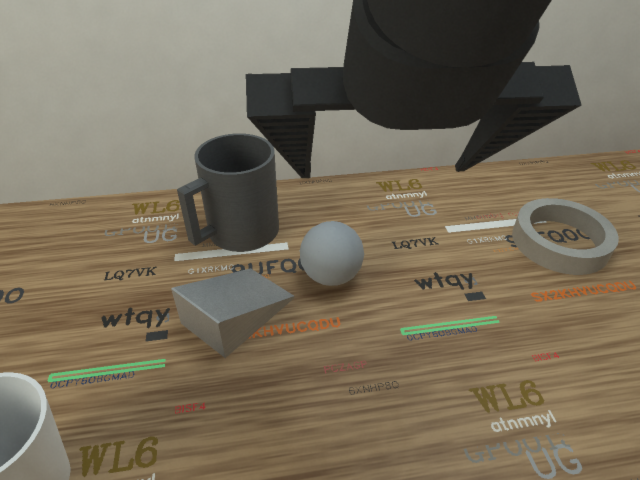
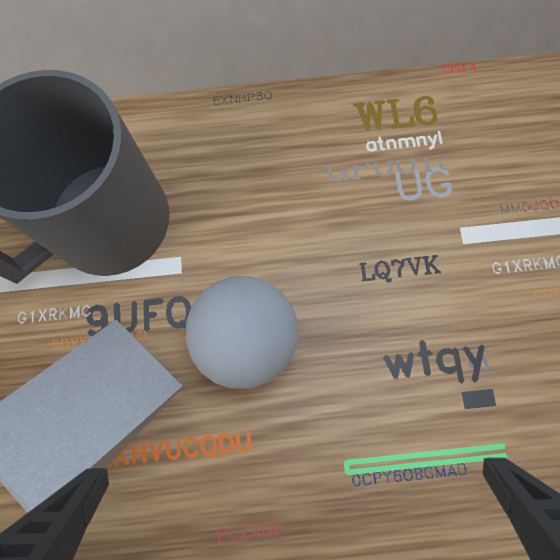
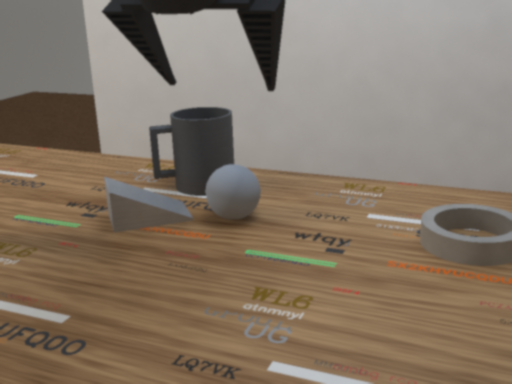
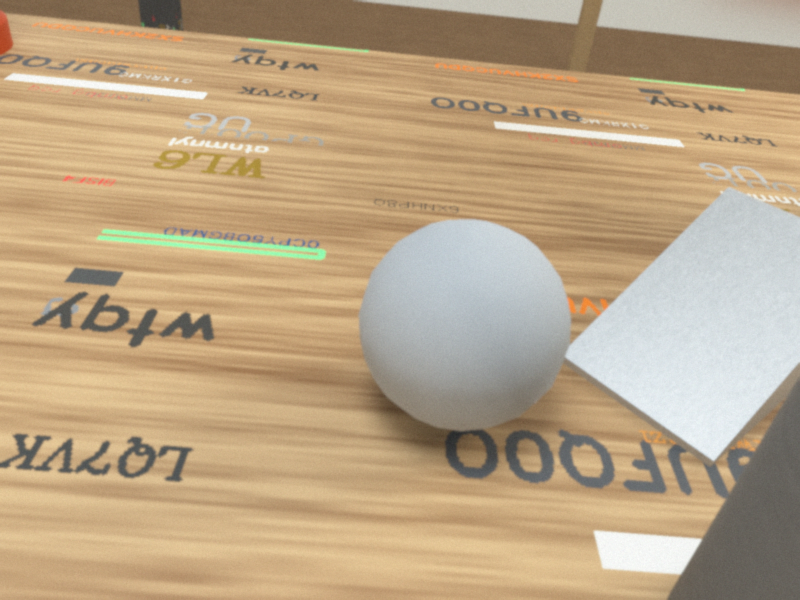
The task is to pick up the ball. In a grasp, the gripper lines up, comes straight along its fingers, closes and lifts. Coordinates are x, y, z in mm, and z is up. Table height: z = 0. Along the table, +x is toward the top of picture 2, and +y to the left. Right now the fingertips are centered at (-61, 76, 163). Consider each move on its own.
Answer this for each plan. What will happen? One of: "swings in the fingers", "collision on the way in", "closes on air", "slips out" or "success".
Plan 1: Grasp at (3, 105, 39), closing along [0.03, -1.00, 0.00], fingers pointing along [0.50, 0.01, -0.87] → success
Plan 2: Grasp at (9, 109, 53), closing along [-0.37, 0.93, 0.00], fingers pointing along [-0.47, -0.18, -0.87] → slips out
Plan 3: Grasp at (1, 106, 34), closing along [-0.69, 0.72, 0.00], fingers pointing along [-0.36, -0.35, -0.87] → success
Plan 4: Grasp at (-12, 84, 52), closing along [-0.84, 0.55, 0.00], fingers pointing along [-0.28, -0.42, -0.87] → slips out
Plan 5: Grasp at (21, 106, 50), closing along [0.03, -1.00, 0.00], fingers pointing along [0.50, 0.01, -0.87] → slips out
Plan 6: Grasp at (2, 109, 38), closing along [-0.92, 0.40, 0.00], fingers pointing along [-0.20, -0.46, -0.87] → success
